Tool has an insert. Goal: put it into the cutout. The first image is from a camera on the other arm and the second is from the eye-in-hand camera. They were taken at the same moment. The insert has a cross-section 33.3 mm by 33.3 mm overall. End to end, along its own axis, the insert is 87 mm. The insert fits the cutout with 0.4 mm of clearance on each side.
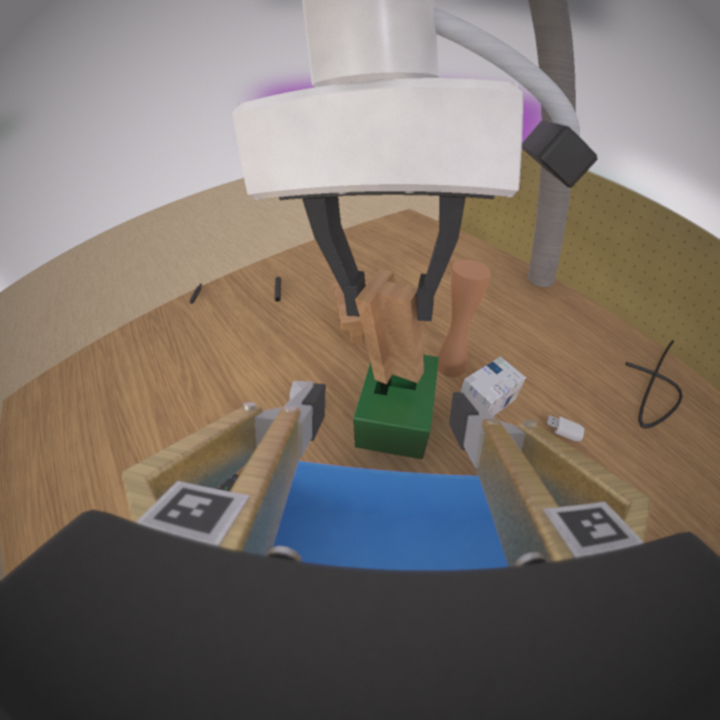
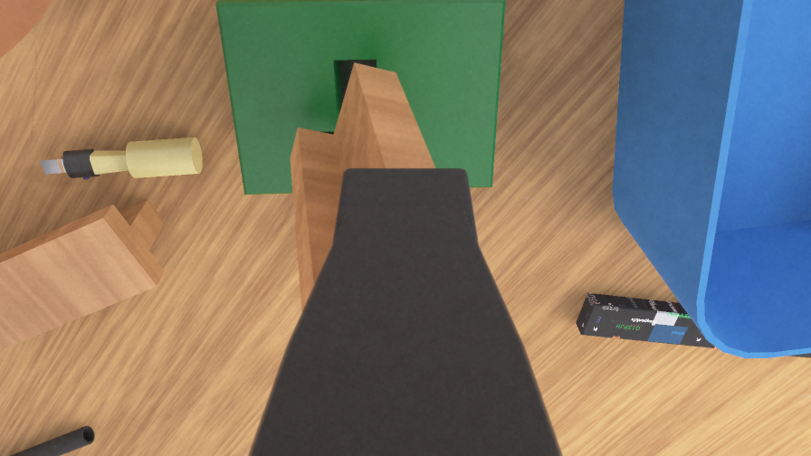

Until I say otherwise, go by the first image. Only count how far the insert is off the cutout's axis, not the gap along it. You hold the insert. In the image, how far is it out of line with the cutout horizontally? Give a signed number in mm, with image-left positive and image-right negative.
-3.5 mm
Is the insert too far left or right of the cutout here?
right
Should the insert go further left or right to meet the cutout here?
left
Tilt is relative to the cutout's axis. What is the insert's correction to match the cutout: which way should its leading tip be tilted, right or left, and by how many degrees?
Left, 8 degrees
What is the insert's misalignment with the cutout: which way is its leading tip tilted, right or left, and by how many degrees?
Right, 8 degrees
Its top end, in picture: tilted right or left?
left
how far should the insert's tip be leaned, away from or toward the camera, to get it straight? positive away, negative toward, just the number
-7°
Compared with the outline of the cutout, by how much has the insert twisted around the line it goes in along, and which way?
Clockwise, 18°.
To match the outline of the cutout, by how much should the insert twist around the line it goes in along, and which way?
Anticlockwise, 18°.
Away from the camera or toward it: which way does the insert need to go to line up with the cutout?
away
